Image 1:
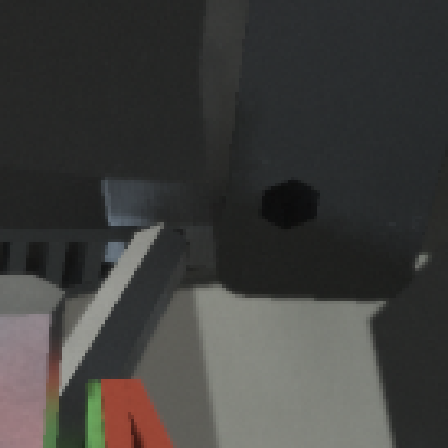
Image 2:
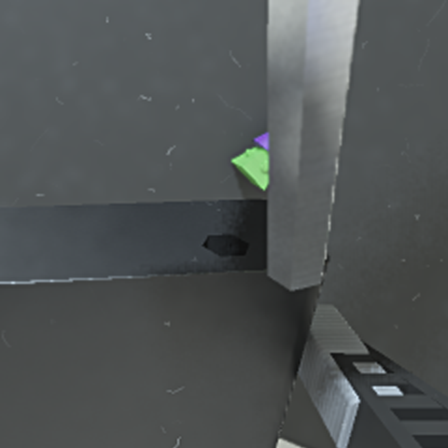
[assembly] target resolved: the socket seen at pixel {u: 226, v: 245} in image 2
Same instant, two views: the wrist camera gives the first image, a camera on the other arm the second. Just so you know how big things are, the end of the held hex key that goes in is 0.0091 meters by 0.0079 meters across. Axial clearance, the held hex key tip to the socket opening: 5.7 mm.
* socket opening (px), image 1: [289, 204]
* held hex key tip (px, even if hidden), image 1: [162, 250]
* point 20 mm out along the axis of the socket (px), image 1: [304, 293]
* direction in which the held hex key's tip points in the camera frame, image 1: [0.29, -0.40, 0.87]
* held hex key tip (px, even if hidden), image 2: [296, 270]
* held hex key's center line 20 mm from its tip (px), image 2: [302, 172]
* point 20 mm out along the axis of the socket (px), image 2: [241, 145]
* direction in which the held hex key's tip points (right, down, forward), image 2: [0.23, 0.65, 0.72]
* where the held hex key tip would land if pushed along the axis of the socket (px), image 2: [288, 299]
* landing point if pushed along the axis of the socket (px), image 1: [161, 226]
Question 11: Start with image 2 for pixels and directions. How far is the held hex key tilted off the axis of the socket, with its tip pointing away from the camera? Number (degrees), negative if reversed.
20
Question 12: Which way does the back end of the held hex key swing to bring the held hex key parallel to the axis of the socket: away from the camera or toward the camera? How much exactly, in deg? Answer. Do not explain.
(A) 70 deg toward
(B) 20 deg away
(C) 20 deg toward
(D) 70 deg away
B
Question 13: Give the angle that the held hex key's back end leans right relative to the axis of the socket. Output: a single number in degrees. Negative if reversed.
-8
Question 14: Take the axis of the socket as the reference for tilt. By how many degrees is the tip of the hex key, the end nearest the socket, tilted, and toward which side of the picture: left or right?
8° to the right
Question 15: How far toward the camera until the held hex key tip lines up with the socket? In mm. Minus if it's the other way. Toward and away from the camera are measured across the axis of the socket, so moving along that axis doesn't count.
-14.7
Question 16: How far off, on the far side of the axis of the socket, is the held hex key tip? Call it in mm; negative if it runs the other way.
-14.7
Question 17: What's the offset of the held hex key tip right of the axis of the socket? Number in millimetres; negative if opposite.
12.4
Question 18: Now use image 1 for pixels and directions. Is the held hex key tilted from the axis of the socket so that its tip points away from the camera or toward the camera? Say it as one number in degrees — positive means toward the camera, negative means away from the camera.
-18
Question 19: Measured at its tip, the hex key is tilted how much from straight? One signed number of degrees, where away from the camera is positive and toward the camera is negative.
+18°
